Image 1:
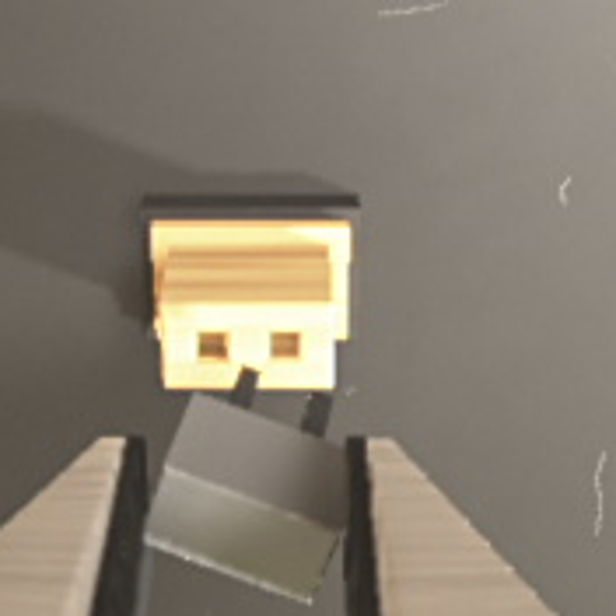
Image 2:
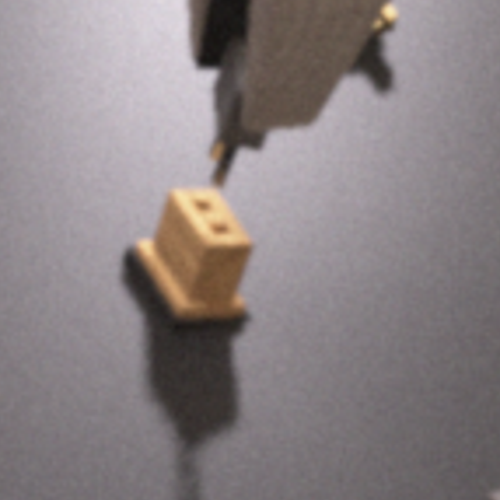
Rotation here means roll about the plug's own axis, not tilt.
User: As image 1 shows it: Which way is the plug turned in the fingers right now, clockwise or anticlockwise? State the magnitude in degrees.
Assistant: Clockwise, 19°
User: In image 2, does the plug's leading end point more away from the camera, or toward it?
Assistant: Away
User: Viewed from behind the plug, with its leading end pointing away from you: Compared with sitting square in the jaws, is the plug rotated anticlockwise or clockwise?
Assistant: Clockwise
